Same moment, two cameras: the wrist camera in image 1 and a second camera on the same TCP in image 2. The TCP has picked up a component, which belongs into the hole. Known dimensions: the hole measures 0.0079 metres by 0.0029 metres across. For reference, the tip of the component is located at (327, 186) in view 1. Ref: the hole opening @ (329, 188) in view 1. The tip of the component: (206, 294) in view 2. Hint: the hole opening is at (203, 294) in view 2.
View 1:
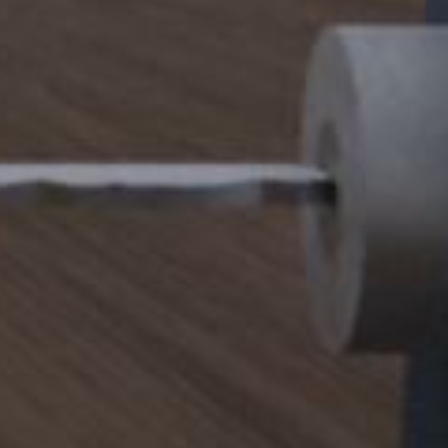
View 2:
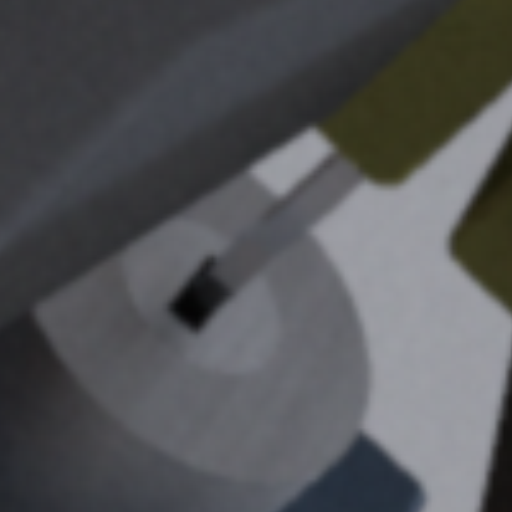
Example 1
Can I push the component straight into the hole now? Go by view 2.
Yes. It's lined up and straight, so slide it straight in.
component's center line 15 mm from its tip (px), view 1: (165, 187)
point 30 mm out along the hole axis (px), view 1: (5, 188)
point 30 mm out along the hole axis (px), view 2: (499, 26)
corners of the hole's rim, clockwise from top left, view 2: (209, 253), (238, 280), (196, 336), (165, 308)
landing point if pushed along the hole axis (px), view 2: (205, 295)
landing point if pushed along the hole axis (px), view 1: (329, 186)
